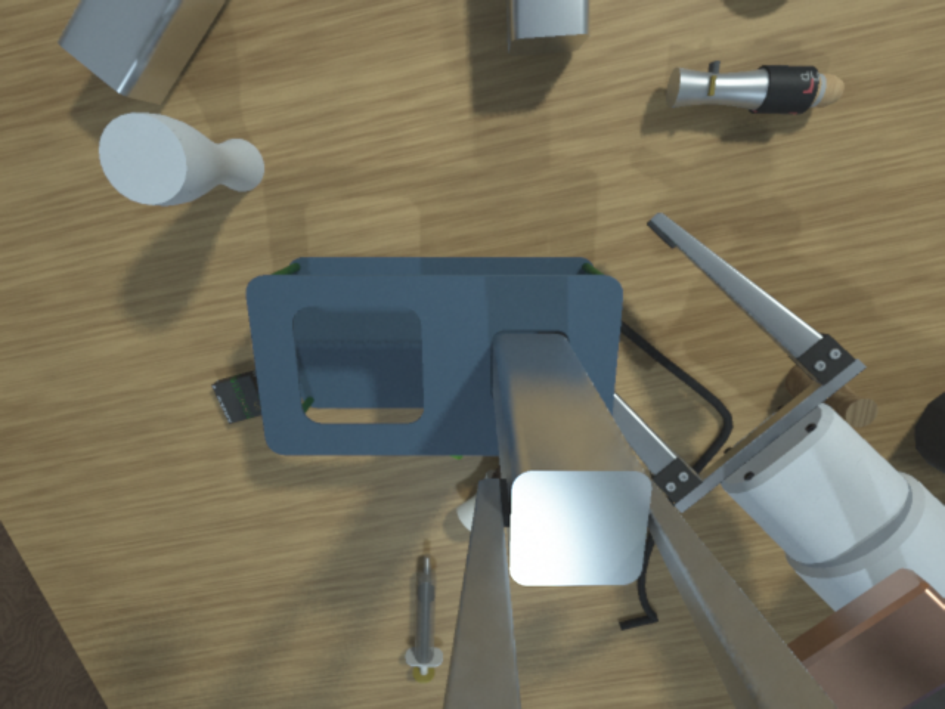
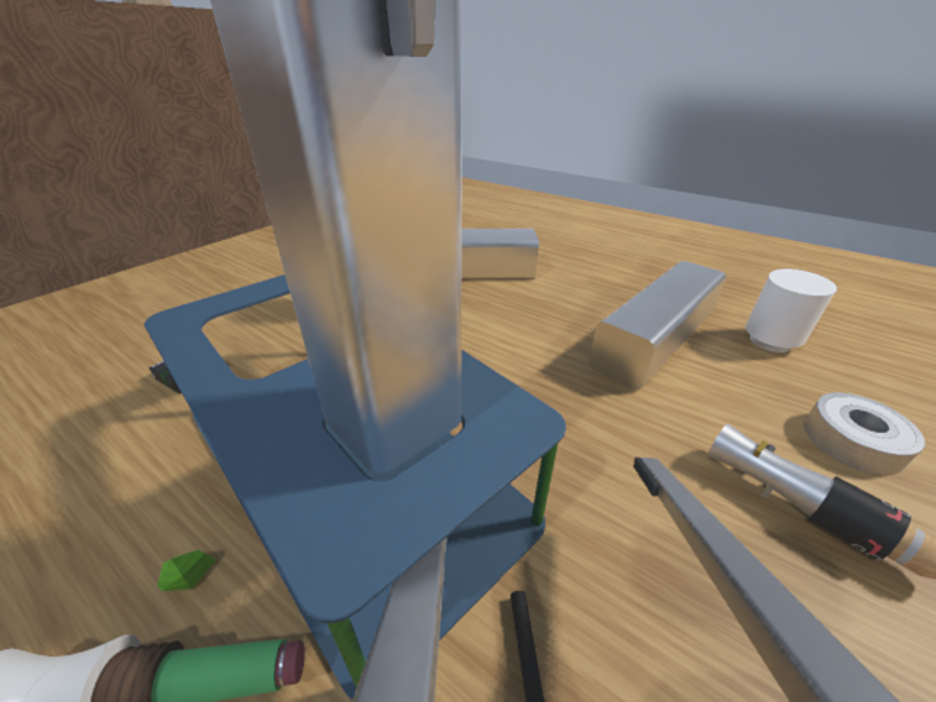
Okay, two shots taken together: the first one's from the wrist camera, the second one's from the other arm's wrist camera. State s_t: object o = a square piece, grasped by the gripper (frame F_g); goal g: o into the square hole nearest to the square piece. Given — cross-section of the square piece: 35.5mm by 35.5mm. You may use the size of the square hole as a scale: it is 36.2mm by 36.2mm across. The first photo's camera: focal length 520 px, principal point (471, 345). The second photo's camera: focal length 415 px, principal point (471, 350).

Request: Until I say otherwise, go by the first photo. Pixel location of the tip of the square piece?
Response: (529, 369)
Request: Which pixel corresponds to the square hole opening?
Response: (529, 367)
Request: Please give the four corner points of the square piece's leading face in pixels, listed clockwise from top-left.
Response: (493, 334), (568, 334), (564, 402), (492, 402)
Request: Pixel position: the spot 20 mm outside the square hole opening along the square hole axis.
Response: (534, 383)
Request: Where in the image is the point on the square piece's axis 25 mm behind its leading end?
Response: (536, 389)
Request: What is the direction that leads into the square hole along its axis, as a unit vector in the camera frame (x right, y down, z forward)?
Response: [0.00, -0.31, 0.95]
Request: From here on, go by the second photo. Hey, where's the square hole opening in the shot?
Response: (393, 421)
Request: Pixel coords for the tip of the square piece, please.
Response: (393, 417)
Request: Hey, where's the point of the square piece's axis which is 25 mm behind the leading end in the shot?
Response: (385, 357)
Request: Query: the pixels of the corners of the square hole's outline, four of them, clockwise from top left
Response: (318, 418), (405, 373), (469, 423), (377, 485)
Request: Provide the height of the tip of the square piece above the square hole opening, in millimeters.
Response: 2.0 mm
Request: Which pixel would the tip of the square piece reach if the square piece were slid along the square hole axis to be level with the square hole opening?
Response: (393, 421)
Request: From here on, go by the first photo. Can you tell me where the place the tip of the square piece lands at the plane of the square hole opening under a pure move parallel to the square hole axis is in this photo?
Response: (529, 367)
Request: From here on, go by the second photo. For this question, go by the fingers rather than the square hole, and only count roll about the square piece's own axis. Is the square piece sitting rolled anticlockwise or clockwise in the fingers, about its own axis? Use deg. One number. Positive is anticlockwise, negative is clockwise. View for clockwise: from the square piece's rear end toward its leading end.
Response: 0
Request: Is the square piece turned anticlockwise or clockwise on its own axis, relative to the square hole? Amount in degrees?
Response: 0 degrees
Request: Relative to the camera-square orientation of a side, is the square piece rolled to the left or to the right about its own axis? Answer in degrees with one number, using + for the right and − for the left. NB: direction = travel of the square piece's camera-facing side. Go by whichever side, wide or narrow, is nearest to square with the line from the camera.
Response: 29
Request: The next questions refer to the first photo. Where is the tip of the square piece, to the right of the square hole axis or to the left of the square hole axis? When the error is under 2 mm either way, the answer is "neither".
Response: neither
